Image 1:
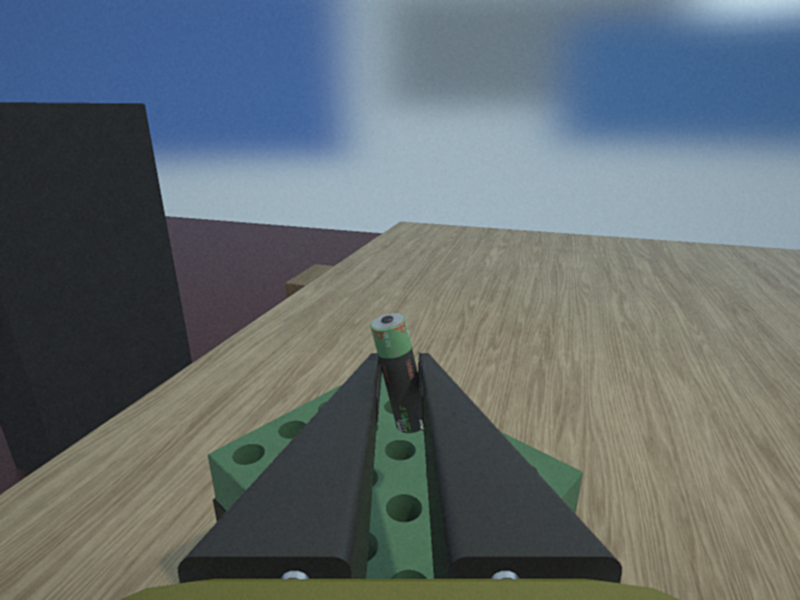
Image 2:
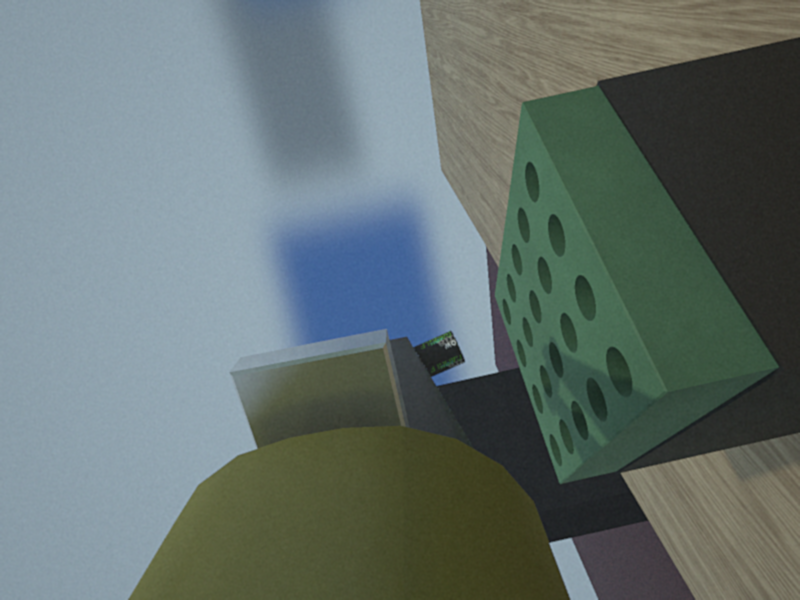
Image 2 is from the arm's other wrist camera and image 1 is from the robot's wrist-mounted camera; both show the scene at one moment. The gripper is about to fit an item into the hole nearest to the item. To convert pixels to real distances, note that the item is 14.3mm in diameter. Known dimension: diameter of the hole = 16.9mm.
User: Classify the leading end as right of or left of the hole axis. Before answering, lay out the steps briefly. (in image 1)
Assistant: Leading end at (412, 423), hole at (404, 507)
Gap along the axis ≈ 44.7 mm
Pushed straight in, it lands at (411, 502)
Its miss has a component of 7.4 px right
Scale that way ≈ 2.15 px/mm
Offset = 7.4 / 2.15 = 3.4 mm
Answer: right
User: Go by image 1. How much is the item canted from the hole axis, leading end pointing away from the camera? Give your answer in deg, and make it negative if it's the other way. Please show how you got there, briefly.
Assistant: If it were straight, the item would be seen about 54° from end-on
It's seen about 53° from end-on
Its tail end leans 54 - 53 = 1° closer to the camera, so its leading end points farther from the camera
Answer: +1
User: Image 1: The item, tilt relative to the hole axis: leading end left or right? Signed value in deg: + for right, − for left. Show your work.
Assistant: Leading end at (412, 423)
50 mm back along its center line: (387, 320)
If it were straight, that would be at (413, 317)
The difference has a component of 26.0 px left
At about 2.54 px/mm, that's 26.0 / 2.54 = 10.2 mm
Its tail end leans asin(10.2 / 50) = 12° that way, so its leading end points right
Answer: +12
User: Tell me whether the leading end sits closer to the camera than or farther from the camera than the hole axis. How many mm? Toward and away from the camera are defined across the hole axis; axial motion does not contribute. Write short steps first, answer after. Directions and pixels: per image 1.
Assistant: Image 1: leading end at (412, 423), hole at (404, 507)
Image 2: leading end at (458, 346), hole at (568, 332)
Let g be the gap along the axis, d the offset away from image 1's camera, and s the offset to the right in image 1
s ≈ 3.4 mm
In image 1 it looks 33.6 mm out along the axis: 0.7 g + 0.71 d - 0.01 s = 33.6
In image 2 it looks 42.8 mm out along the axis: 0.95 g + 0.28 d - 0.14 s = 42.8
Solving: g = 44.5 mm, d = 3.5 mm
Answer: farther, 3.5 mm
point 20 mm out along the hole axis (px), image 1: (404, 473)
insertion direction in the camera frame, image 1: [0.00, 0.93, 0.37]
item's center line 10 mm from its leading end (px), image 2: (436, 355)
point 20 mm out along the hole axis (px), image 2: (520, 343)
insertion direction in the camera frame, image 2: [0.98, -0.22, 0.01]
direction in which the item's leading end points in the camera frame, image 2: [0.91, -0.41, -0.04]
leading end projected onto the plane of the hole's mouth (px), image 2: (564, 322)
